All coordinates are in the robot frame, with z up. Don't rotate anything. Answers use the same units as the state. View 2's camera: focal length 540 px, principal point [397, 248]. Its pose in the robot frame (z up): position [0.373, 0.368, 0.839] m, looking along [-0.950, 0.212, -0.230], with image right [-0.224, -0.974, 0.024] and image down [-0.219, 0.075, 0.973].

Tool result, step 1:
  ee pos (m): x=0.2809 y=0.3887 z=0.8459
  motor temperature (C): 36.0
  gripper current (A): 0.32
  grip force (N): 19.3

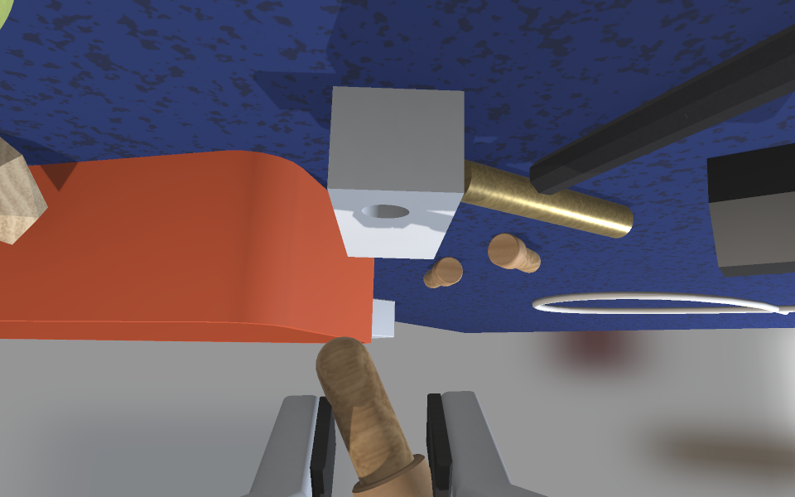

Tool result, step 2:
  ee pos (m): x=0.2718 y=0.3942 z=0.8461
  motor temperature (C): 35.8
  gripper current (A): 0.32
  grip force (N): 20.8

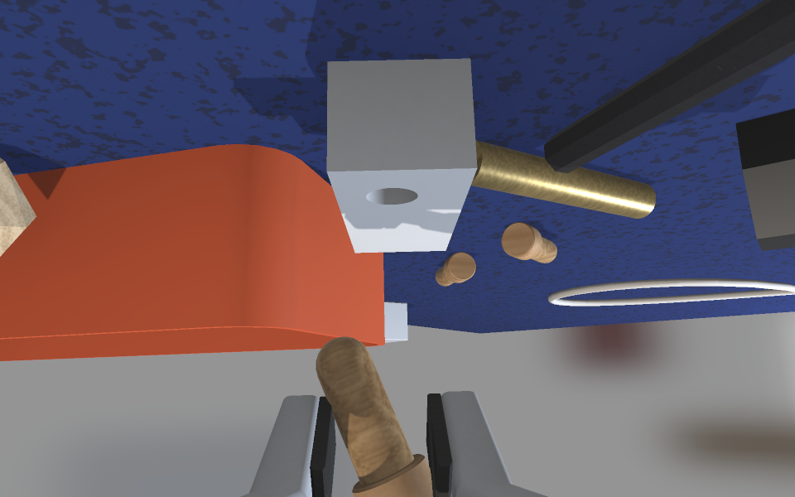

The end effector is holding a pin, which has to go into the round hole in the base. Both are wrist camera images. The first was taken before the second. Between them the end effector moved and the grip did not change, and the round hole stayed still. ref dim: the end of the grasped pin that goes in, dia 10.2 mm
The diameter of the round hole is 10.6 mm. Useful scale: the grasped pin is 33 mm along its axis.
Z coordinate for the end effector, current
0.8461 m
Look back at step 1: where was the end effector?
x=0.2809 y=0.3887 z=0.8459
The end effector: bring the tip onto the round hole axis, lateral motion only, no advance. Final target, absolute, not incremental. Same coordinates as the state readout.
x=0.2654 y=0.3840 z=0.8461
